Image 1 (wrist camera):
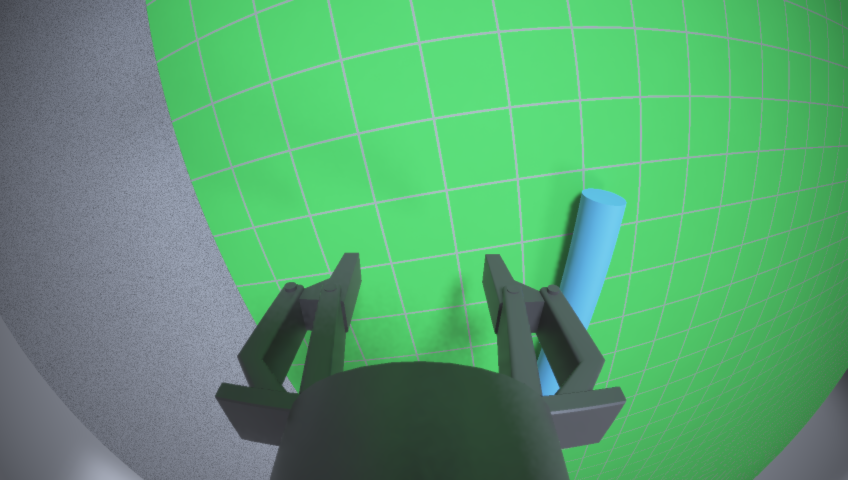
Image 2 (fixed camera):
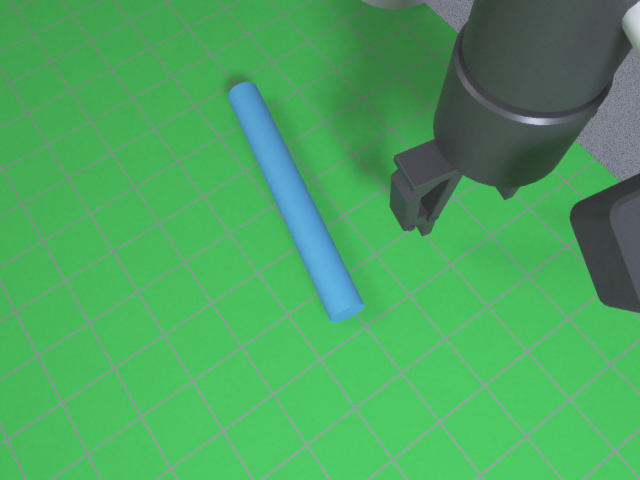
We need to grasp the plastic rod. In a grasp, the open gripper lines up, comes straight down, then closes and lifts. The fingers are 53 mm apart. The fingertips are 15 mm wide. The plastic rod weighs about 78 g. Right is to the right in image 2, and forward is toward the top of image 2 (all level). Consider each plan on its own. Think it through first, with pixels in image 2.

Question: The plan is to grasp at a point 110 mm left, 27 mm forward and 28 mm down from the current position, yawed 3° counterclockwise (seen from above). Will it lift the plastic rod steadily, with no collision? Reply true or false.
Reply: Open fingertips: (258, 208) and (325, 177)
Their height above the table: 10 mm
Way in: clear.
The fingers overlap it by 14 mm from their tips.
Width at the pads: 24 mm
Once gripped, the pads press on it head-on.
Weight: about 78 g
Center of mass: (290, 193), 1 mm horizontally from the middle of where it's gripped
The pads can hold that.
Answer: true

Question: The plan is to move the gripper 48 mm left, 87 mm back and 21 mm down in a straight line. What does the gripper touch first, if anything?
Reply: Path of the gripper's tip: (462, 206) to (390, 350)
Height above the table: 39 mm to 18 mm
Nothing is in the way.
Answer: Nothing

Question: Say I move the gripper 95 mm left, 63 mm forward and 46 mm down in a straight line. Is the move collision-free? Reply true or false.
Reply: Path of the gripper's tip: (462, 206) to (315, 161)
Height above the table: 39 mm to -7 mm
After 90 mm, a finger hits the plastic rod at (301, 176).
Answer: false

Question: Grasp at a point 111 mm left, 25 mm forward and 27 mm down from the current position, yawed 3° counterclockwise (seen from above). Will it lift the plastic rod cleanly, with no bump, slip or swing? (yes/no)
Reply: Open fingertips: (256, 209) and (324, 178)
Their height above the table: 11 mm
Way in: clear.
The fingers overlap it by 13 mm from their tips.
Width at the pads: 24 mm
Once gripped, the pads press on it head-on.
Weight: about 78 g
Center of mass: (290, 193), 1 mm horizontally from the middle of where it's gripped
The pads can hold that.
Answer: yes

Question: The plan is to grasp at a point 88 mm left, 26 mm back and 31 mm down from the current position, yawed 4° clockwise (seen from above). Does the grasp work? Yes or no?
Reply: Open fingertips: (287, 277) and (361, 250)
Their height above the table: 8 mm
Way in: clear.
The fingers overlap it by 17 mm from their tips.
Width at the pads: 24 mm
Once gripped, the pads press on it head-on.
Weight: about 78 g
Center of mass: (290, 193), 57 mm horizontally from the middle of where it's gripped
The pads can hold that.
Answer: Yes

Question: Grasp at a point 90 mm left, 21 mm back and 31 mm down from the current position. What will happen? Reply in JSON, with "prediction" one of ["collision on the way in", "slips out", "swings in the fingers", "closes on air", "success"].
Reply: Open fingertips: (284, 273) and (356, 242)
Their height above the table: 8 mm
Way in: clear.
The fingers overlap it by 17 mm from their tips.
Width at the pads: 23 mm
Once gripped, the pads press on it head-on.
Weight: about 78 g
Center of mass: (290, 193), 51 mm horizontally from the middle of where it's gripped
The pads can hold that.
Answer: {"prediction": "success"}
